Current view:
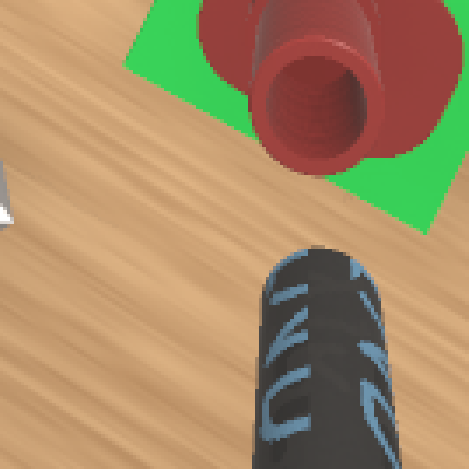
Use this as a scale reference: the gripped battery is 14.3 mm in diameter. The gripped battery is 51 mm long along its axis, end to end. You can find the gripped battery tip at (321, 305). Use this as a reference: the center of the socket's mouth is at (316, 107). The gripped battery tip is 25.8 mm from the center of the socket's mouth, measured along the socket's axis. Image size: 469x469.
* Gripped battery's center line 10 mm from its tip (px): (323, 373)
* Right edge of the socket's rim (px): (367, 107)
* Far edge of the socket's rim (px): (318, 159)
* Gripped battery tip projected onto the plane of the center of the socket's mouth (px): (316, 185)
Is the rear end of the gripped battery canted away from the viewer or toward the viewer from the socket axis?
Away
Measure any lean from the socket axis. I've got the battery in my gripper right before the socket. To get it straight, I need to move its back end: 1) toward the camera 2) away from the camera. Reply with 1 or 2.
1
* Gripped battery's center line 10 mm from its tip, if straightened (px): (323, 369)
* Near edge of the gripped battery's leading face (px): (318, 245)
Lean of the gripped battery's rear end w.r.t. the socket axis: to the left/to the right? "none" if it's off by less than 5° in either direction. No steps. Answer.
none
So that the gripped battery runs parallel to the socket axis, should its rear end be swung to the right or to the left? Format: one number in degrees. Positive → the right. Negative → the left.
0
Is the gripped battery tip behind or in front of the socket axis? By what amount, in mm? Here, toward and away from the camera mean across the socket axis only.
11.1 mm behind
